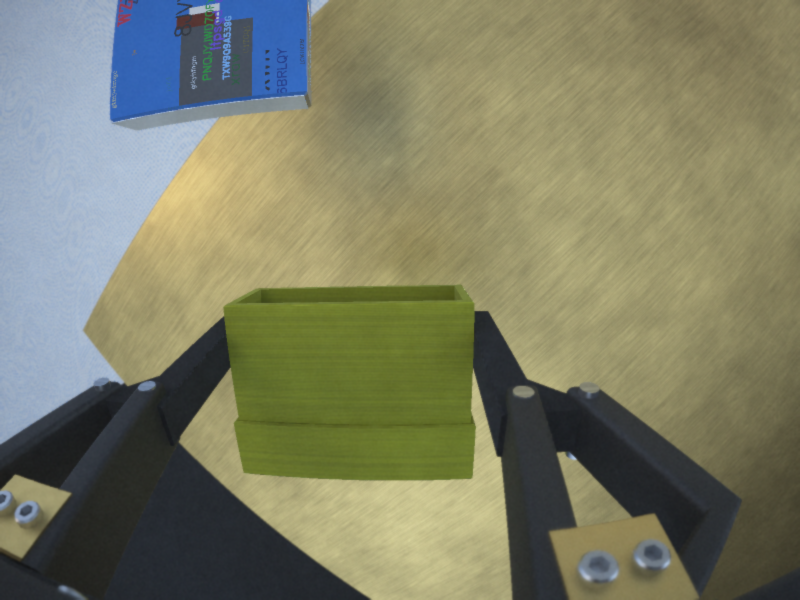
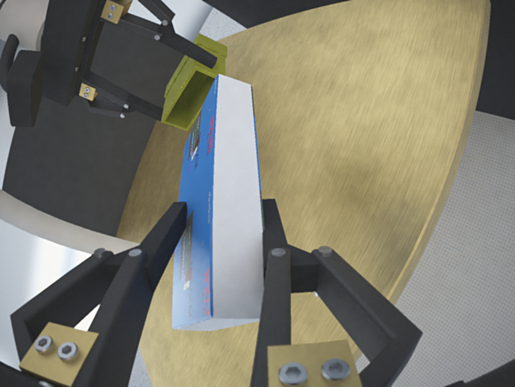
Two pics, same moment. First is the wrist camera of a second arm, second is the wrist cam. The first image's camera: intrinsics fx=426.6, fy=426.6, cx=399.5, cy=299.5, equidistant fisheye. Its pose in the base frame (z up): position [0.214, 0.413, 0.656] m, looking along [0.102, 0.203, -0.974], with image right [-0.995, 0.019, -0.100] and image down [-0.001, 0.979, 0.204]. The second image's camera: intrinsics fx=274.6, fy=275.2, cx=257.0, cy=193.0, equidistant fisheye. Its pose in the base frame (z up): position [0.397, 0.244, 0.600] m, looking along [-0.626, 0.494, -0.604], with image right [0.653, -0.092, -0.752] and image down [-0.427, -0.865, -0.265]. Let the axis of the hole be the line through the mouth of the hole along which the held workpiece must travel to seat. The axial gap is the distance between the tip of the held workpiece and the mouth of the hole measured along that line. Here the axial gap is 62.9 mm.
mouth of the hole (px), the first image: (350, 294)
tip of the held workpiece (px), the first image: (211, 112)
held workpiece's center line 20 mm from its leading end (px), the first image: (211, 57)
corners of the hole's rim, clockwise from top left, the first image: (235, 303), (260, 289), (454, 286), (463, 300)
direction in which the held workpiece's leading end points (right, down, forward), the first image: [0.03, 0.97, 0.24]
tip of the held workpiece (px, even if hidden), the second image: (214, 118)
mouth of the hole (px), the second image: (190, 102)
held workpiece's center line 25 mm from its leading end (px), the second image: (212, 146)
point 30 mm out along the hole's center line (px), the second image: (188, 125)
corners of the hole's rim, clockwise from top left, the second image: (196, 70), (220, 81), (186, 128), (164, 121)
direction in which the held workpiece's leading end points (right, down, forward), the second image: [-0.06, -0.85, 0.52]
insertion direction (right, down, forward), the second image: [-0.09, -0.86, 0.49]
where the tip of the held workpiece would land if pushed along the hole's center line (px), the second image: (215, 65)
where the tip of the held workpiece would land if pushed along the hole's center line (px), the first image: (218, 296)
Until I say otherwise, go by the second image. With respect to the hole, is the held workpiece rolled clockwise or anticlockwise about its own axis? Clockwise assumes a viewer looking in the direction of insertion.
anticlockwise
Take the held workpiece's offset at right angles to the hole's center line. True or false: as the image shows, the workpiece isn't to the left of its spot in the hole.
True
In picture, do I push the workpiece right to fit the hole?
No
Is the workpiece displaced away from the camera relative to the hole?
No
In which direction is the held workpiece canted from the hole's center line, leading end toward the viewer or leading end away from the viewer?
away
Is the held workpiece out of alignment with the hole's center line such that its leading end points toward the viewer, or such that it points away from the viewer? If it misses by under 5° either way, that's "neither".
neither
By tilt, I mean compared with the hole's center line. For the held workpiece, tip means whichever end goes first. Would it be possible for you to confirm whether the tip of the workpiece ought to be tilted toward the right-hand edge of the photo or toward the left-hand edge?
It ought to be tilted toward the left-hand edge.
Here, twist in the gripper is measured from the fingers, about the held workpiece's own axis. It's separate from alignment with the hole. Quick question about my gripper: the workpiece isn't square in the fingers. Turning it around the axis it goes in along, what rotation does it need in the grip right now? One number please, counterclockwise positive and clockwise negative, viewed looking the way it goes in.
29°
